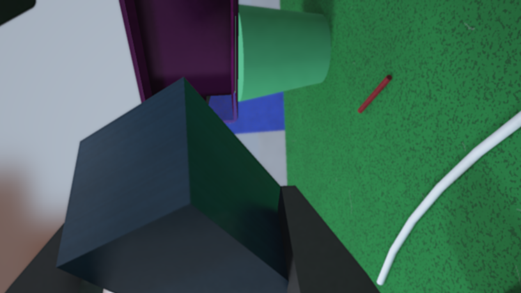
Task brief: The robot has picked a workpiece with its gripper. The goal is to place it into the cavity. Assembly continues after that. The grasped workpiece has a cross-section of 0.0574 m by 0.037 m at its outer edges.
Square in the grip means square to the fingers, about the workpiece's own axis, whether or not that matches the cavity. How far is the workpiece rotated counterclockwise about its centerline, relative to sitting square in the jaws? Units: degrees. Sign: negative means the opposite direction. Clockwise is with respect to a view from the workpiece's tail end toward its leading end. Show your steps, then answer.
Across its leading end, its midline runs from (146, 190) to (241, 141)
Square in the fingers, that would run from (132, 171) to (249, 162)
So it's rolled about 31° counterclockwise
Final answer: 31
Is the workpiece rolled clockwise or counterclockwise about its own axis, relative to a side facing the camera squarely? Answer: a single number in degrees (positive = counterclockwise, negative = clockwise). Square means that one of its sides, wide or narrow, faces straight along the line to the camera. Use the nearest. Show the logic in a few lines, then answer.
Across its leading end, its midline runs from (146, 190) to (241, 141)
Square to the camera, that would run from (132, 170) to (248, 163)
So it's rolled about 34° counterclockwise
Final answer: 34
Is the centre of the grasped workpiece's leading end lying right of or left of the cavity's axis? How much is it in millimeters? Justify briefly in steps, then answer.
Leading end at (191, 167), cavity at (186, 66)
Gap along the axis ≈ 53.1 mm
Pushed straight in, it lands at (192, 68)
Its miss has a component of 6.3 px right
Scale that way ≈ 2.51 px/mm
Offset = 6.3 / 2.51 = 2.5 mm
Final answer: 2.5 mm right
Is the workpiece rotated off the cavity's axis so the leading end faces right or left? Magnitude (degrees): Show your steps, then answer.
Leading end at (191, 167)
30 mm back along its center line: (195, 249)
If it were straight, that would be at (190, 249)
The difference has a component of 5.6 px right
At about 3.72 px/mm, that's 5.6 / 3.72 = 1.5 mm
Its tail end leans asin(1.5 / 30) = 3° that way, so its leading end points left
Final answer: 3° left
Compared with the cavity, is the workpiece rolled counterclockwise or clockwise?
Counterclockwise
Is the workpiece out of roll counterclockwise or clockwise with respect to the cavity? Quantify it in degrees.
31° counterclockwise
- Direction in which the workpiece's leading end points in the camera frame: [-0.09, -0.76, 0.65]
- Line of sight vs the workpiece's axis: 48°
